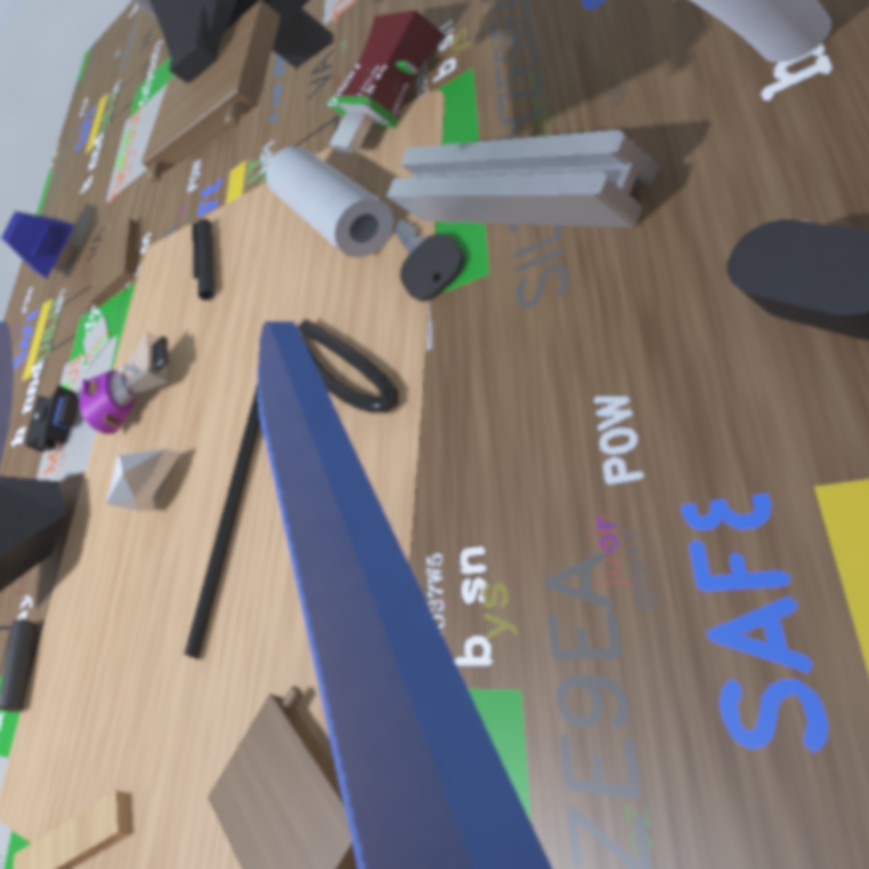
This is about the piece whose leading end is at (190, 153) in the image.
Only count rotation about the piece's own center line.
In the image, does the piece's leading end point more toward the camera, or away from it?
toward
